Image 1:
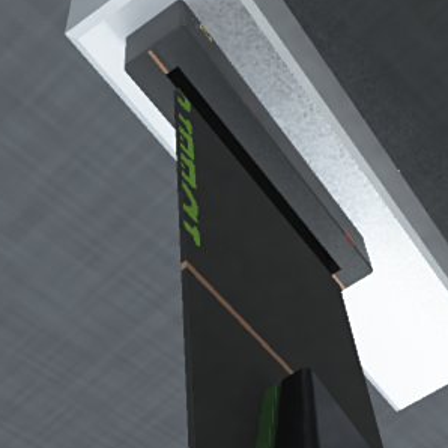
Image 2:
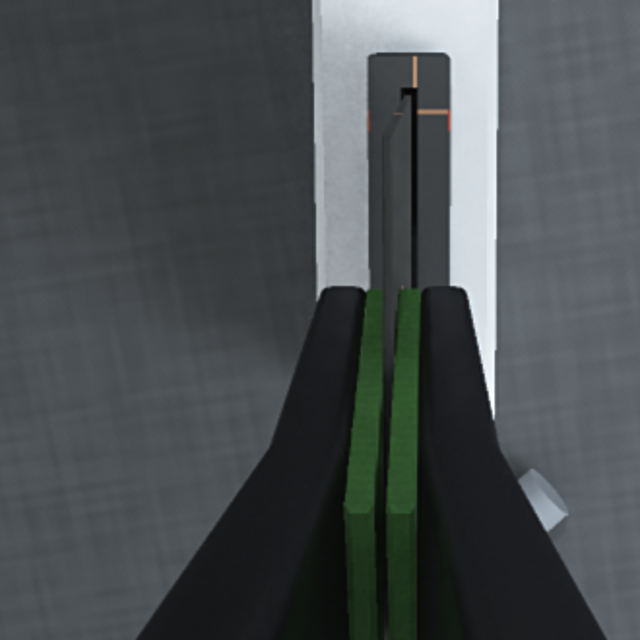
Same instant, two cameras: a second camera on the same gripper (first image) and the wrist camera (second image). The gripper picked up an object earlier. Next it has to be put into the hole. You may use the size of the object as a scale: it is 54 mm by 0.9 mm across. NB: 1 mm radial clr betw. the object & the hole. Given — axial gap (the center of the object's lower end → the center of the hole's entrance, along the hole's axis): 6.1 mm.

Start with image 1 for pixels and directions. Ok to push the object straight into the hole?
Yes. It's lined up and straight, so guide it straight in.
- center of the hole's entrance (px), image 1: x=261, y=181
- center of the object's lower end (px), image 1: x=264, y=196
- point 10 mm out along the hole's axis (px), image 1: x=266, y=207
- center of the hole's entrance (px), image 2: x=409, y=256
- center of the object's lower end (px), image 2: x=408, y=263
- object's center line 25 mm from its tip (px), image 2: x=404, y=296
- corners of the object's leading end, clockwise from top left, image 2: x=405, y=103, x=410, y=103, x=411, y=416, x=406, y=416
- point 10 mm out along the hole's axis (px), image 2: x=408, y=268
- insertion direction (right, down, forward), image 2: [0.00, -0.16, 0.99]
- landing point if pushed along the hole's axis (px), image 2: x=409, y=256
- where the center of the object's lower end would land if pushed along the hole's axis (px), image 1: x=261, y=181

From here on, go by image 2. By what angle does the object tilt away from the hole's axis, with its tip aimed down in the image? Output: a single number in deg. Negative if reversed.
0
